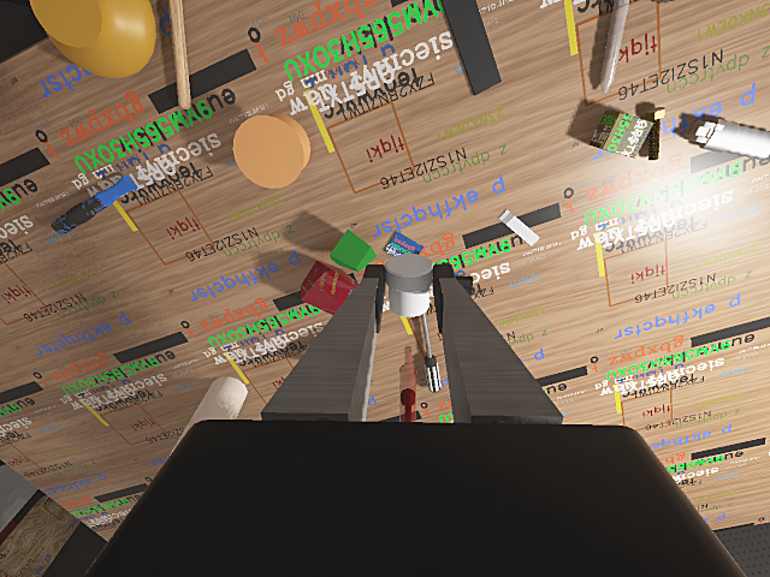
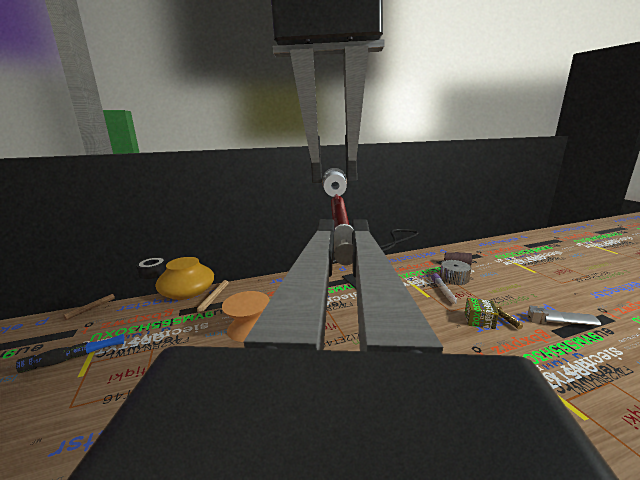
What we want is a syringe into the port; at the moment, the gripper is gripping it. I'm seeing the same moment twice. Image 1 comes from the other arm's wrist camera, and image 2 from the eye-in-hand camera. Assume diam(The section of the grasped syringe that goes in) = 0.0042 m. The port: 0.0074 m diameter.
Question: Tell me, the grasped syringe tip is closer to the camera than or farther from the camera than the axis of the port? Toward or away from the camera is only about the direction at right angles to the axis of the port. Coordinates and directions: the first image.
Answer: Farther
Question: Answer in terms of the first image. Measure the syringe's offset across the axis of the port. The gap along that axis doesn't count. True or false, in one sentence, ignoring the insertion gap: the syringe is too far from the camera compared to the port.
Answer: True, it is too far from the camera.
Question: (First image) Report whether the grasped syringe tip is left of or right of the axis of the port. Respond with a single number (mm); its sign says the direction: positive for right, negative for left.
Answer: -0.3
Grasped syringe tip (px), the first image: [408, 347]
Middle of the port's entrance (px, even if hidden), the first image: [408, 305]
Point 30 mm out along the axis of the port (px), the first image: [408, 350]
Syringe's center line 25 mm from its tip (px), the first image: [408, 380]
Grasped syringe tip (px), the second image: [336, 196]
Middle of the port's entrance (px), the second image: [335, 185]
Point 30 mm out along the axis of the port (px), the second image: [336, 194]
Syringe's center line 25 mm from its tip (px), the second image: [337, 205]
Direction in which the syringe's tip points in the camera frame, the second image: [-0.01, -0.38, 0.92]
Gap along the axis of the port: 29.1 mm
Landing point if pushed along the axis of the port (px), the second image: [335, 187]
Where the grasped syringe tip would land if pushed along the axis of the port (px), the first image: [408, 303]
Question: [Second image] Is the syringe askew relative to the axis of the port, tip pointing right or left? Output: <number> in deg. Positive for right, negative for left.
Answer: -0.1
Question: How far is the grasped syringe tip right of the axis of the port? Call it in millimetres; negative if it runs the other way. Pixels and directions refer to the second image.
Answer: -0.2
